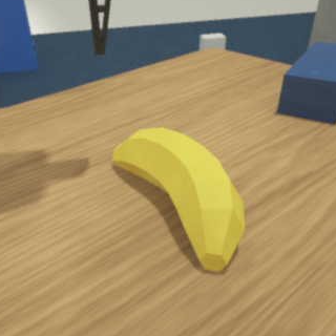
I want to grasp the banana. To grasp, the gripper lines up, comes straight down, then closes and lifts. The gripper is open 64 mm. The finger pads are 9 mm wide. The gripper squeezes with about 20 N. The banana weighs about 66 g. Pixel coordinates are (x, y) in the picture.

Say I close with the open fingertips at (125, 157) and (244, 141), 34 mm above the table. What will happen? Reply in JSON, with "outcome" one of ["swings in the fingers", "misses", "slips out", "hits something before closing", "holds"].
{"outcome": "misses"}
